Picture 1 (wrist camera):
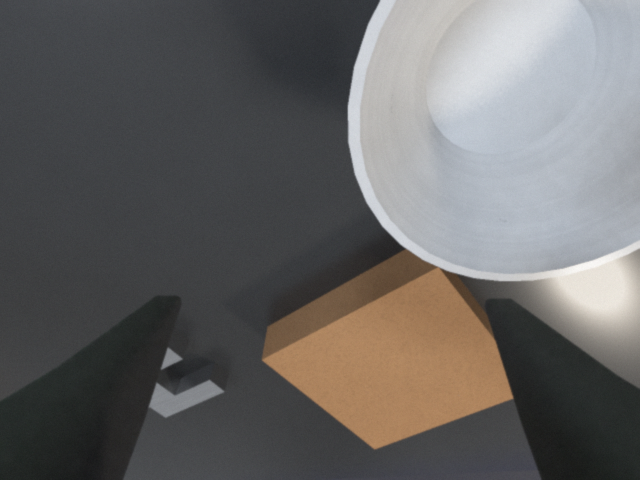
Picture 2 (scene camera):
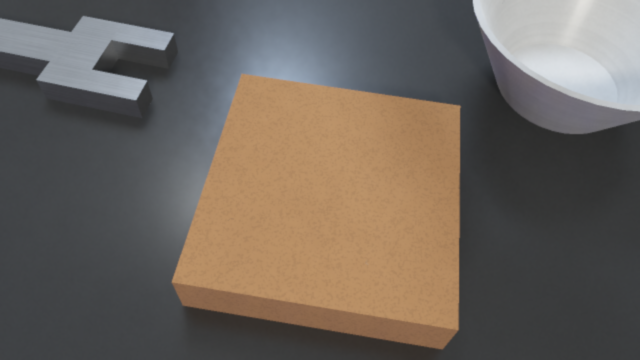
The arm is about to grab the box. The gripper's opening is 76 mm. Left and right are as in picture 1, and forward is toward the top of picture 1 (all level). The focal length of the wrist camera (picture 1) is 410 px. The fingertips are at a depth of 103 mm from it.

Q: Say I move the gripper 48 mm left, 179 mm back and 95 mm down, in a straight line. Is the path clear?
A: No.

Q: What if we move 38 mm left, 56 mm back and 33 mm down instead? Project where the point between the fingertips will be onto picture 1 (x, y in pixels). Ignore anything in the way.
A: (233, 346)

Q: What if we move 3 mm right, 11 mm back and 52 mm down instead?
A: (340, 226)

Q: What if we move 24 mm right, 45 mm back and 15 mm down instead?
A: (399, 369)

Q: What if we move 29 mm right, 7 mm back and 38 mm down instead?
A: (417, 240)

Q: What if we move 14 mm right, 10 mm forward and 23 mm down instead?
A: (383, 218)

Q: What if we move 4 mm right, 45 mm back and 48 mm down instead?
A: (340, 302)

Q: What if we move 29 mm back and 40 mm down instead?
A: (330, 284)

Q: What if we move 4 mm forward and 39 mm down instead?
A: (332, 211)
